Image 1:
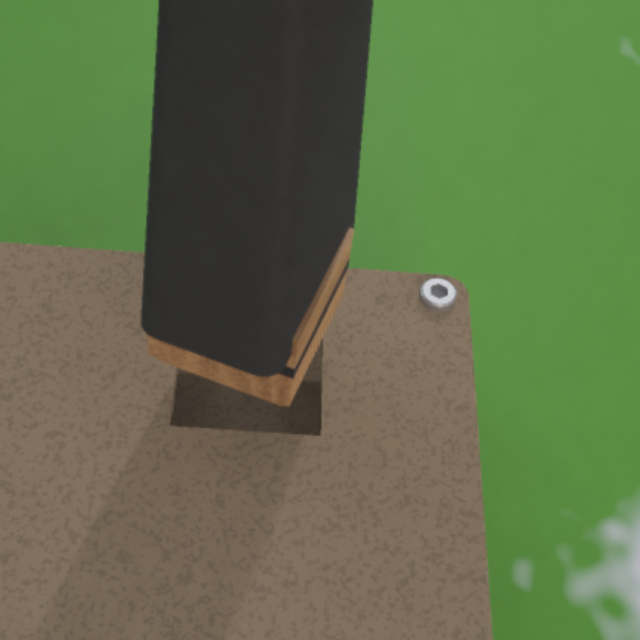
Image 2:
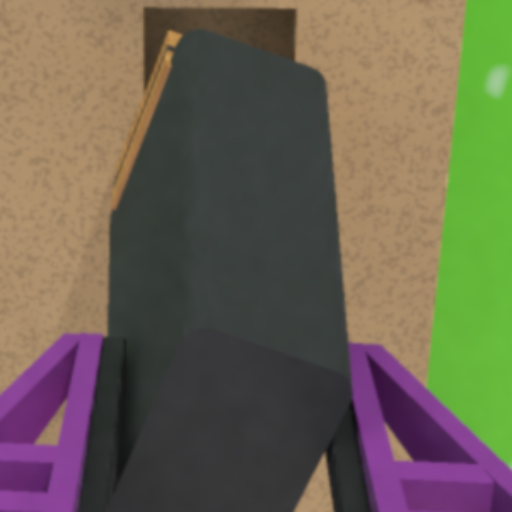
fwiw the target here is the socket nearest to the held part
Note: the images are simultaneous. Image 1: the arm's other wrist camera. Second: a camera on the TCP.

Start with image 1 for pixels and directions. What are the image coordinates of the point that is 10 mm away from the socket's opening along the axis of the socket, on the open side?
(252, 330)

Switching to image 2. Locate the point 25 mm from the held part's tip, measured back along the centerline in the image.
(215, 189)

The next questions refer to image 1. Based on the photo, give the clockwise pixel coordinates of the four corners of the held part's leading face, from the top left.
(215, 275), (326, 314), (281, 406), (164, 362)

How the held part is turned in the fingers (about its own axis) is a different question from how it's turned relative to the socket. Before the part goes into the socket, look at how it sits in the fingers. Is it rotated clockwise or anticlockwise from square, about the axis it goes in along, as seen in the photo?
It's rotated clockwise from square.

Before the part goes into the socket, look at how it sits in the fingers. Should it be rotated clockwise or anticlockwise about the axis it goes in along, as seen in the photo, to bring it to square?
It should be rotated anticlockwise.

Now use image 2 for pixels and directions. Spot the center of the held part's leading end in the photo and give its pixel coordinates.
(213, 114)

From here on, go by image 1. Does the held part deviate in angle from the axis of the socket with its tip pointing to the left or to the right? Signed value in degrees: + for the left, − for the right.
0

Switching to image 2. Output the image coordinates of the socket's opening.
(218, 79)

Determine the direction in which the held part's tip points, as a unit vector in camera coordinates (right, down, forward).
[0.09, -0.36, 0.93]

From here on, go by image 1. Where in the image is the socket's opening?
(249, 369)

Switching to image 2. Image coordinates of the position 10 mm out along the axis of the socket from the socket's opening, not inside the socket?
(219, 103)

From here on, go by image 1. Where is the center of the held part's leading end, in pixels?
(246, 338)

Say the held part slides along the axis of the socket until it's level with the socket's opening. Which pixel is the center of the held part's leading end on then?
(244, 378)

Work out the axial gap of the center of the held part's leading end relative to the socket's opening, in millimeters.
10

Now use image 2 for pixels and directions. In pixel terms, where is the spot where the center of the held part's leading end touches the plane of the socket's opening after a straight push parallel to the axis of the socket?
(213, 89)

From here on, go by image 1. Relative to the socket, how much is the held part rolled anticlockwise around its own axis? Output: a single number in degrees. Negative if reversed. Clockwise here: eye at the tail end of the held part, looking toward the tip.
-20

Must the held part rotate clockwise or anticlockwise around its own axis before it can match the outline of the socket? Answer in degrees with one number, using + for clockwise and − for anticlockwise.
-20

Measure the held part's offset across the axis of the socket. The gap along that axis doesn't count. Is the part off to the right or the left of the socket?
It's off to the left.

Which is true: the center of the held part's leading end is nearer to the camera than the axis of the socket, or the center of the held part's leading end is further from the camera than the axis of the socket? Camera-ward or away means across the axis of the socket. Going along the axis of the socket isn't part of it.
Nearer

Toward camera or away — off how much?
2 mm toward the camera.

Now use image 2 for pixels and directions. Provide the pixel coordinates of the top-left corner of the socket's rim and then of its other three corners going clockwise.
(143, 7), (297, 8), (290, 149), (143, 146)
